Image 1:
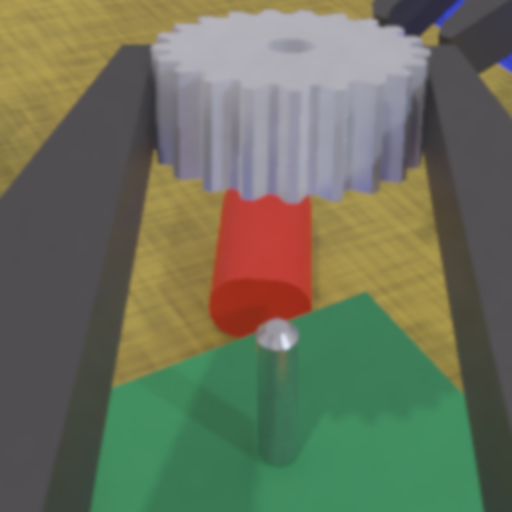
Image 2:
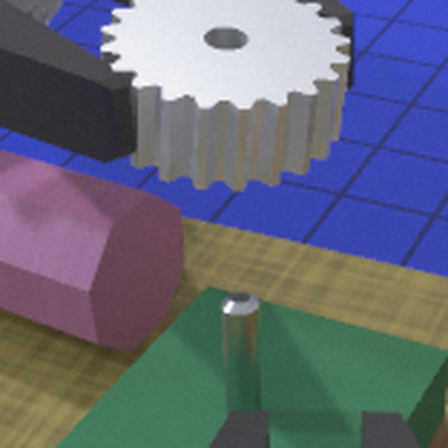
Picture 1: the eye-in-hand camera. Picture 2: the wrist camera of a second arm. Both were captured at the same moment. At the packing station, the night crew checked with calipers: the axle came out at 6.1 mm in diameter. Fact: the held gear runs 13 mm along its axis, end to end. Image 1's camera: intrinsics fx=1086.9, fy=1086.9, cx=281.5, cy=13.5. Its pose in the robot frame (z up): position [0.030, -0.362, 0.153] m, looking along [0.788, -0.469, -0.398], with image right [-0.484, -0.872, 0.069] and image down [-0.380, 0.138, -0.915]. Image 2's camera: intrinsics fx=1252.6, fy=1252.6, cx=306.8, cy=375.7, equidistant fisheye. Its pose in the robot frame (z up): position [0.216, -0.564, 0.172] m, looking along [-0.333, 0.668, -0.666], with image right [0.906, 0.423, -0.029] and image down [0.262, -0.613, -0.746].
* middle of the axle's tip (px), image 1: (277, 327)
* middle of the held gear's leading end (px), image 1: (288, 145)
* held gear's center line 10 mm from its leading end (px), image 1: (290, 71)
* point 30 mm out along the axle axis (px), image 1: (277, 150)
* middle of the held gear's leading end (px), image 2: (221, 116)
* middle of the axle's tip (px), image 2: (240, 297)
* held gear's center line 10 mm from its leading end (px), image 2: (224, 59)
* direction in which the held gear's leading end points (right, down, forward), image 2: [-0.09, 0.68, 0.73]
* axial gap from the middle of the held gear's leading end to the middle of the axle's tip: 31.7 mm
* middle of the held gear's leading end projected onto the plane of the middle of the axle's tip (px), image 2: (227, 296)
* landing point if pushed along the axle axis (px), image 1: (287, 334)
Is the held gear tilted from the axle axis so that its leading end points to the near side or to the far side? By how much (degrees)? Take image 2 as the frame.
far side, 10°
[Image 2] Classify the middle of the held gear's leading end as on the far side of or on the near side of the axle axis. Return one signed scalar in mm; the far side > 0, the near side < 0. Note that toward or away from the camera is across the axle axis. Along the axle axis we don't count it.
0.5
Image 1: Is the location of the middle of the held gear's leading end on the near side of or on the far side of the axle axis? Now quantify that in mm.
near side, 1.4 mm
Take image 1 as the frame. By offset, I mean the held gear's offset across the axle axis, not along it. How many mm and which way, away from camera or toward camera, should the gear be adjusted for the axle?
1.4 mm away from the camera.
